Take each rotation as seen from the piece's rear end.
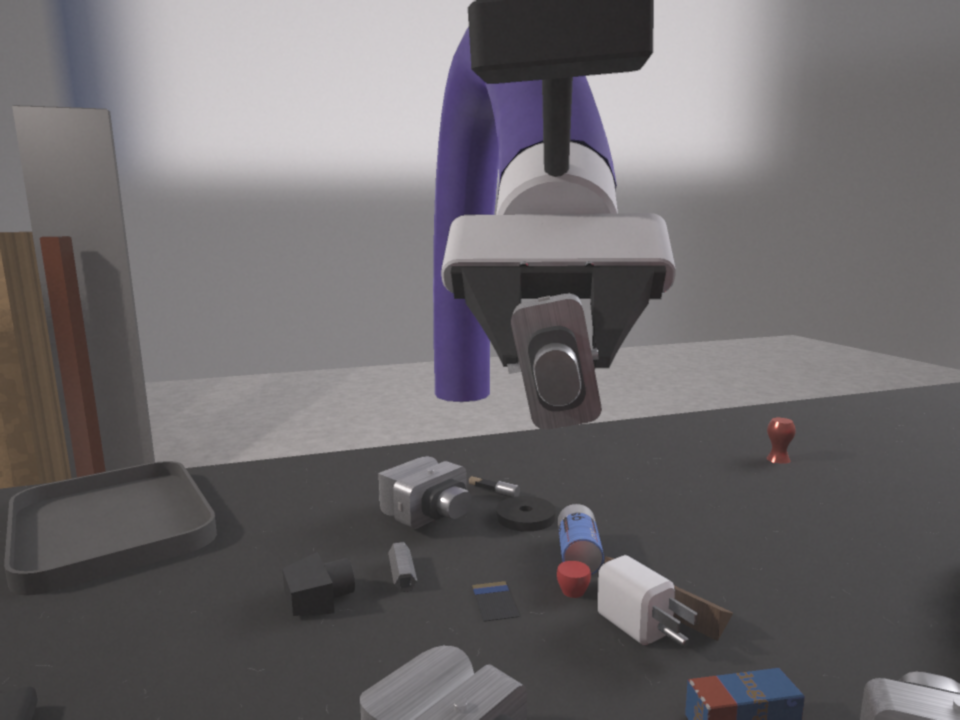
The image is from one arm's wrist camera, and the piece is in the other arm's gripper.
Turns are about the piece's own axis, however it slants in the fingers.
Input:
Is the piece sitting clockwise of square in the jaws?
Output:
Yes
